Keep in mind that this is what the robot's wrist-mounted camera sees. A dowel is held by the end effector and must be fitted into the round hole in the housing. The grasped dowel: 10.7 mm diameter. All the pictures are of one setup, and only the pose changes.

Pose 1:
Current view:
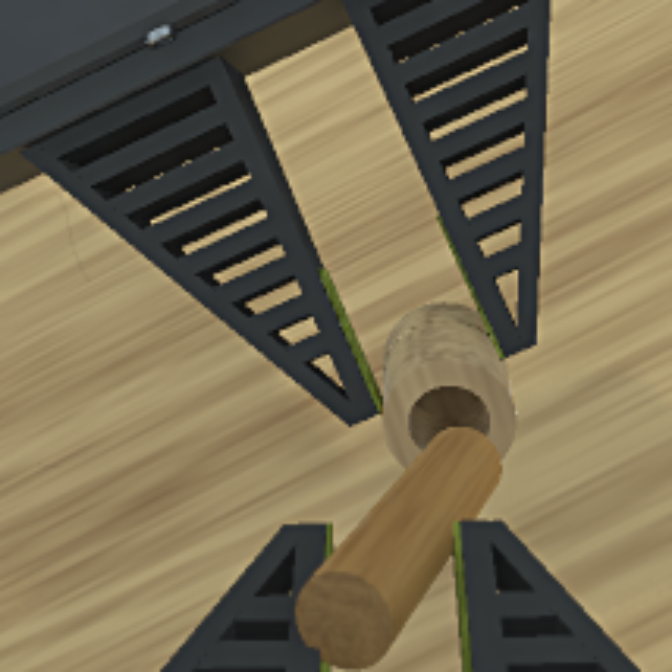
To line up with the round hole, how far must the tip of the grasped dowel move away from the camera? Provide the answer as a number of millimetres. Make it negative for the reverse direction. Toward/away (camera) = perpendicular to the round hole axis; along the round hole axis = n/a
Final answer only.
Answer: 0
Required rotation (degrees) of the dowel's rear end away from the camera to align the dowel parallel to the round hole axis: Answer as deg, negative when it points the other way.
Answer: 10
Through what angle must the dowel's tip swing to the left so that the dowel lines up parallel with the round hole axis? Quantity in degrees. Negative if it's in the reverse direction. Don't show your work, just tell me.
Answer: 17

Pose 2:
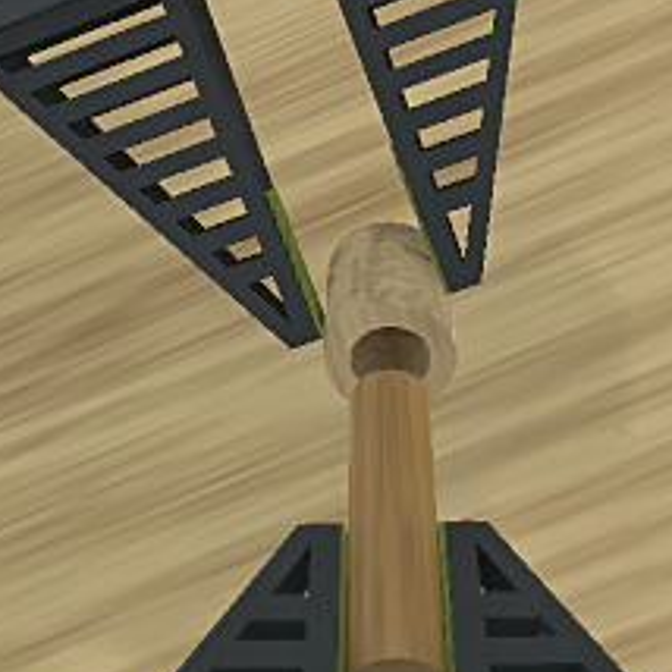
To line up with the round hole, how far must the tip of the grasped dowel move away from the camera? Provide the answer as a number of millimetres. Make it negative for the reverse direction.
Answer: 4
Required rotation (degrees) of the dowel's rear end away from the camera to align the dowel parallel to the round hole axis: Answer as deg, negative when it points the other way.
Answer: 0
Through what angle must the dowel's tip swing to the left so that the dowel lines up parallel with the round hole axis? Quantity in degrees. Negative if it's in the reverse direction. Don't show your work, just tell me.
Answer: 0

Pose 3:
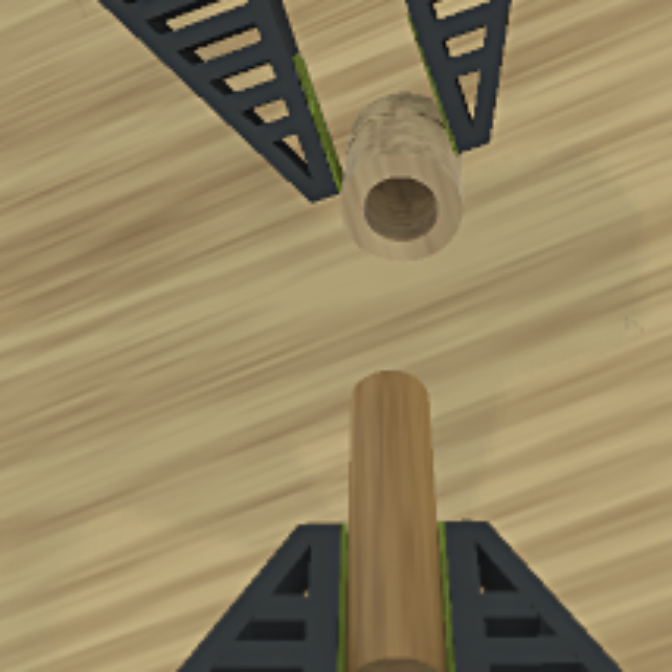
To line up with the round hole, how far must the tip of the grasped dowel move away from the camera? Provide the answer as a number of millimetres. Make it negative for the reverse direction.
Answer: -7
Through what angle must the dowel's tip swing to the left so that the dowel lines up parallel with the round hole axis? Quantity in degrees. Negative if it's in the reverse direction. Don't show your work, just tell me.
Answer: -3
